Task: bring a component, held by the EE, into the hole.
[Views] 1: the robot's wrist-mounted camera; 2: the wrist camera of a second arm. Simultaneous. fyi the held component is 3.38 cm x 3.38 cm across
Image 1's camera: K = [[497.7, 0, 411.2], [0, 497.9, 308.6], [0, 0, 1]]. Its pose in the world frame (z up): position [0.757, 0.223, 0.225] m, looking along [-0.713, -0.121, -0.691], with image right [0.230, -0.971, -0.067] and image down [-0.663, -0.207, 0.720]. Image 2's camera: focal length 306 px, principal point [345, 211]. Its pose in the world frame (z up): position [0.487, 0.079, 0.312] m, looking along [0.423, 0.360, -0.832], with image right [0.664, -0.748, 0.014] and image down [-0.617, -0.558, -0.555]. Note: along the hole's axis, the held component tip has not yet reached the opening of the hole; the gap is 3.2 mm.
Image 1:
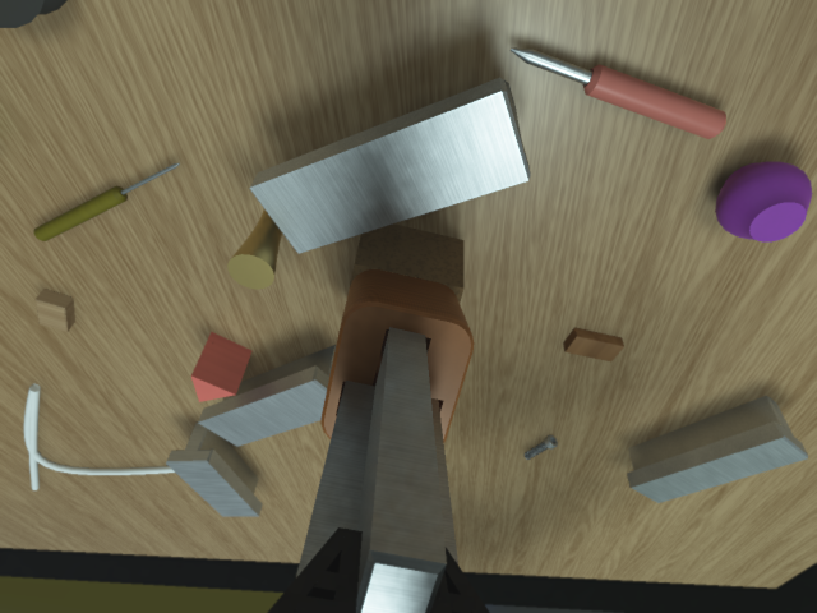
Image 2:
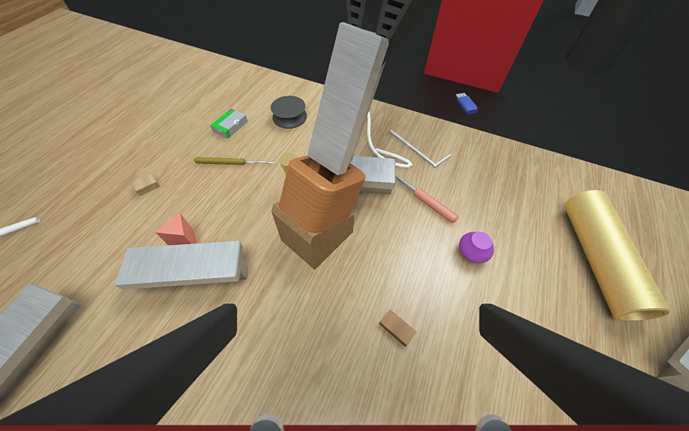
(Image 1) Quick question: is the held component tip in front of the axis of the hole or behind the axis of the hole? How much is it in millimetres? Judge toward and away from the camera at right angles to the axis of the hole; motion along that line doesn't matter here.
In front, 5 mm
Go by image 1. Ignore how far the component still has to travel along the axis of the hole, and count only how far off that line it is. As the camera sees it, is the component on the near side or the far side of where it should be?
the near side
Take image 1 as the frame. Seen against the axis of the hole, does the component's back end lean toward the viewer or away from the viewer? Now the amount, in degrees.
Toward, 1°
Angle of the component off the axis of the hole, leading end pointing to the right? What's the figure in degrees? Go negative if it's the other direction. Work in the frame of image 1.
2
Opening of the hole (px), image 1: [396, 380]
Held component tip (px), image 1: [396, 373]
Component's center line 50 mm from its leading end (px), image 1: [392, 459]
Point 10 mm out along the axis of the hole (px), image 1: [397, 394]
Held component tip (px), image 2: [334, 162]
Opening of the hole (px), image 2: [331, 167]
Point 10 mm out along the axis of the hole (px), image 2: [334, 157]
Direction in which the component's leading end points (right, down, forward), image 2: [-0.29, 0.80, 0.53]
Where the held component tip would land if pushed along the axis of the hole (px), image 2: [333, 166]
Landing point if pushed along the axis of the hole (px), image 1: [396, 369]
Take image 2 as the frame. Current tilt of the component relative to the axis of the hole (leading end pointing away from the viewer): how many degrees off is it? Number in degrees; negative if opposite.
-1
